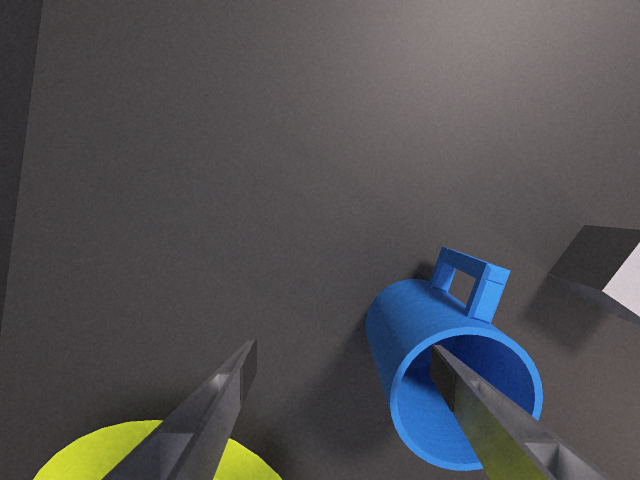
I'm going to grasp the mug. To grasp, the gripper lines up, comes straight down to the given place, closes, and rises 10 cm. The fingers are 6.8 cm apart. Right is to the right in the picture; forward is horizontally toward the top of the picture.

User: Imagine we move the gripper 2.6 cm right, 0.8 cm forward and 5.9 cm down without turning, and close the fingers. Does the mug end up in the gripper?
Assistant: No

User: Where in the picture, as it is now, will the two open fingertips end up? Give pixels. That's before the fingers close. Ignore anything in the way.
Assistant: (324, 296) and (447, 298)

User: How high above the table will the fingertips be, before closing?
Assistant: 6.2 cm

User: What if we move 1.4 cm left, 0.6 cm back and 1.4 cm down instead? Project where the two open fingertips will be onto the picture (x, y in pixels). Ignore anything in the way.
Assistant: (231, 354) and (388, 358)

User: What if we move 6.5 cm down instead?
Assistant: (278, 307) and (396, 310)

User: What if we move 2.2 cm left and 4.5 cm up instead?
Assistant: (143, 427) and (396, 434)

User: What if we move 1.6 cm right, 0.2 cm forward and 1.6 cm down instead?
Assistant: (300, 335) and (456, 339)
